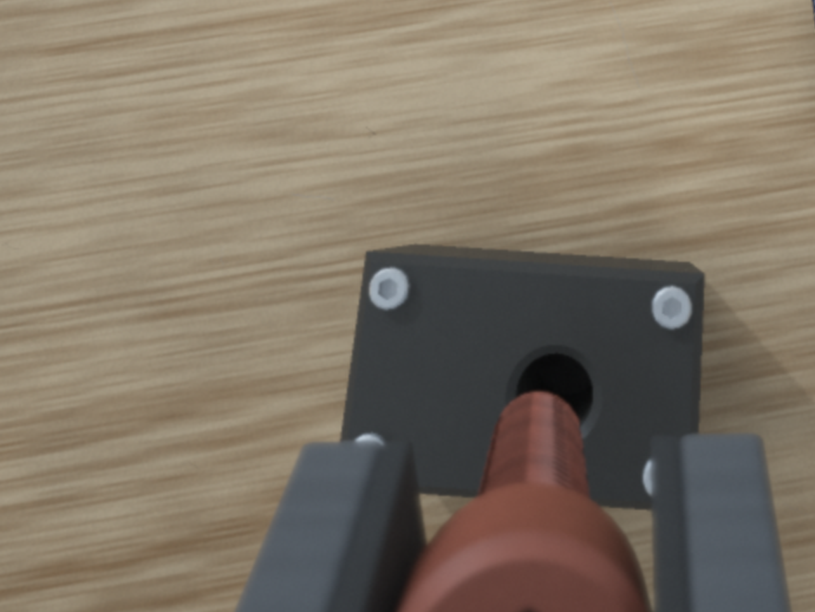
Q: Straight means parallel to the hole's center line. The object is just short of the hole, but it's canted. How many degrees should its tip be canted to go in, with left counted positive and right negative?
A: -5°

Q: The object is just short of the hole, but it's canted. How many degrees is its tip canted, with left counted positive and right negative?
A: +5°

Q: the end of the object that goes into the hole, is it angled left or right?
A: left
